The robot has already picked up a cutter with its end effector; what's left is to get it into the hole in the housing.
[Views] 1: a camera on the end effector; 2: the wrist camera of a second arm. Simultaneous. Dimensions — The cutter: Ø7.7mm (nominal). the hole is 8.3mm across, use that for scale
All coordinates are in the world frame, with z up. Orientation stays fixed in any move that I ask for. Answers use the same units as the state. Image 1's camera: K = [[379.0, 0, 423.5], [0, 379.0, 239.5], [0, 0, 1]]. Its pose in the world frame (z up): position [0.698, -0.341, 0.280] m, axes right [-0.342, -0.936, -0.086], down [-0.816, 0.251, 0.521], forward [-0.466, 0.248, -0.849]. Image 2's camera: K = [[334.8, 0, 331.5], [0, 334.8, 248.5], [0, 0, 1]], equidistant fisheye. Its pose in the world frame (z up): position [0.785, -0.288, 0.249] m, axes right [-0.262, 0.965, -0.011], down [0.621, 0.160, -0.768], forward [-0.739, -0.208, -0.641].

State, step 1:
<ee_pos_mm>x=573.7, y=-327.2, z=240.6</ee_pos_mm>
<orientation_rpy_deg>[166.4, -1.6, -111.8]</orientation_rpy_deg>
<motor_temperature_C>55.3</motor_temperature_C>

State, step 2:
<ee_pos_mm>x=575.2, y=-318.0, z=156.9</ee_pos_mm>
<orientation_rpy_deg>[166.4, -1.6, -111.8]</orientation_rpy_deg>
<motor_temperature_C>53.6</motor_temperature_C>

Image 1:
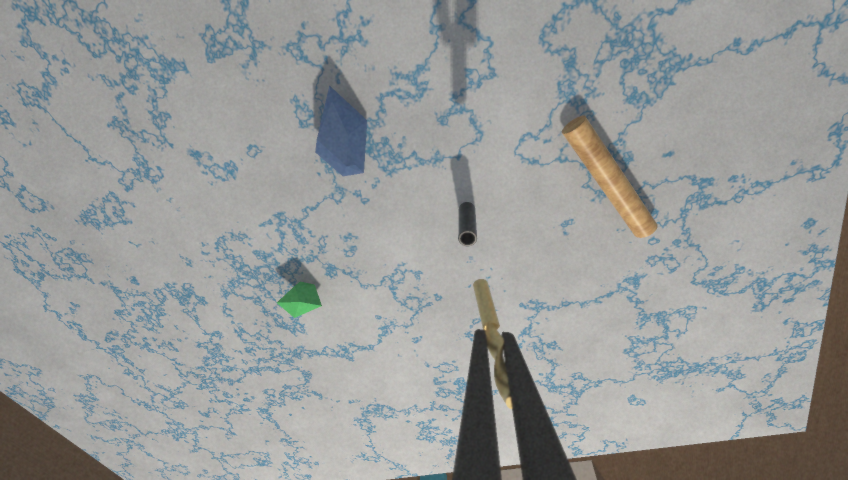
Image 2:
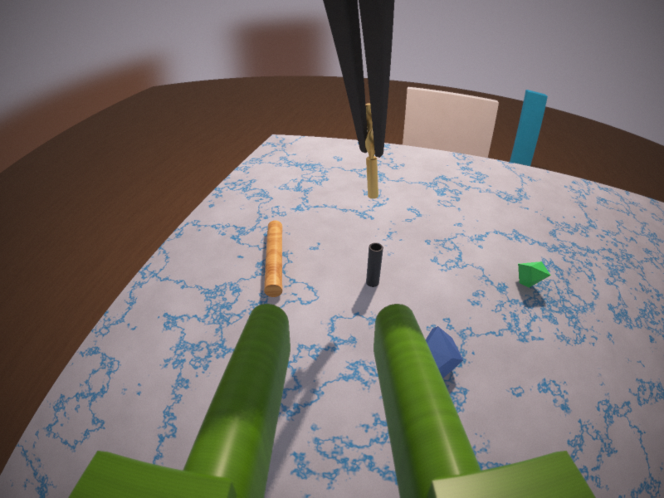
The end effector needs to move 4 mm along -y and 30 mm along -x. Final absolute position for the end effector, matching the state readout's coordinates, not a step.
x=545.2, y=-322.0, z=156.9
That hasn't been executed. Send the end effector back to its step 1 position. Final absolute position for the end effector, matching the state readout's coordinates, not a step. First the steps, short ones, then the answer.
Now at x=575.2, y=-318.0, z=156.9
Move by x=-1.5, y=-9.2, z=83.7
x: 575.2 - 1.5 = 573.7
y: -318.0 - 9.2 = -327.2
z: 156.9 + 83.7 = 240.6
Answer: x=573.7, y=-327.2, z=240.6
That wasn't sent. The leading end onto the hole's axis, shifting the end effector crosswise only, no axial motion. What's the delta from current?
x=2.3, y=5.4, z=0.0
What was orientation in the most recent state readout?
[166.4, -1.6, -111.8]
